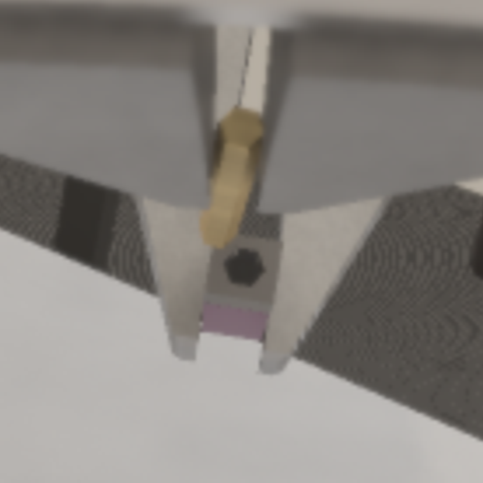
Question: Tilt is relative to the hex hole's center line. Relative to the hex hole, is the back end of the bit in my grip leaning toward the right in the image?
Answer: Yes
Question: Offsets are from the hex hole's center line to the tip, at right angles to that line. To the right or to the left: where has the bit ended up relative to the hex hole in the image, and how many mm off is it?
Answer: To the left, 3 mm
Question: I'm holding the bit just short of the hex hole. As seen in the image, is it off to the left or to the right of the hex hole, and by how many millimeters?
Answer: To the left, 3 mm
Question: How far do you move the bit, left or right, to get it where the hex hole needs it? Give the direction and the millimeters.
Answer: 3 mm right
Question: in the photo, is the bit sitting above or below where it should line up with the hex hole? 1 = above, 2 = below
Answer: 1
